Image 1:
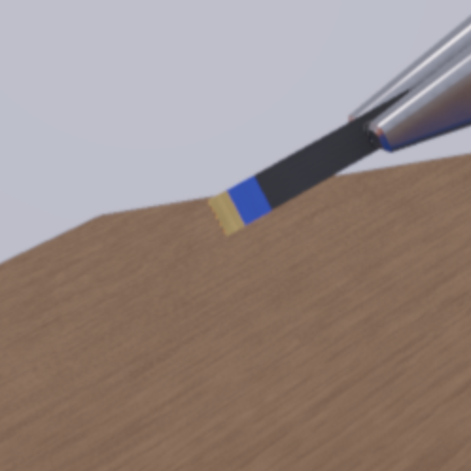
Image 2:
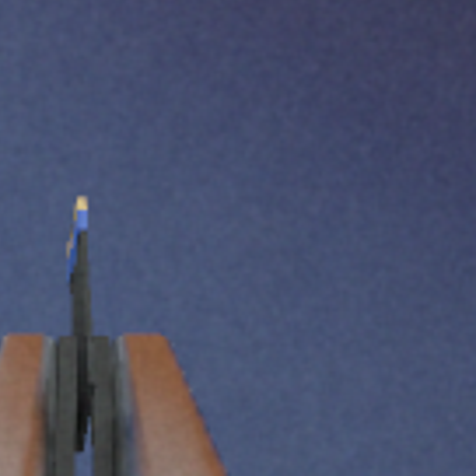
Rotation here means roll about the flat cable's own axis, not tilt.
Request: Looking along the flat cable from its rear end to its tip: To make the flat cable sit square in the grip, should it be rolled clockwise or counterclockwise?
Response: counterclockwise
